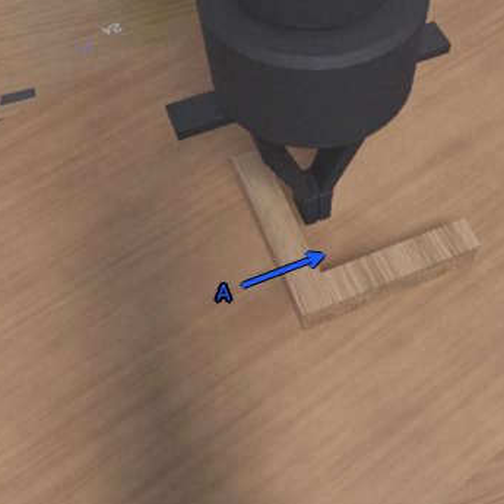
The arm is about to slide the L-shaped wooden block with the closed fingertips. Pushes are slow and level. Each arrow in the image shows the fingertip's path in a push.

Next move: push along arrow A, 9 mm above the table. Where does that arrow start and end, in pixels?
From [243, 285] to [321, 255]

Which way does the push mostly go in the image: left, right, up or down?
right

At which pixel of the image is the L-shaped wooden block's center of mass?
[332, 249]

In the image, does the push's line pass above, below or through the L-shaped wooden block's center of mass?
Through it

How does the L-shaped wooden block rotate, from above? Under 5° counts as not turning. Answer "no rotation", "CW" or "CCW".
no rotation
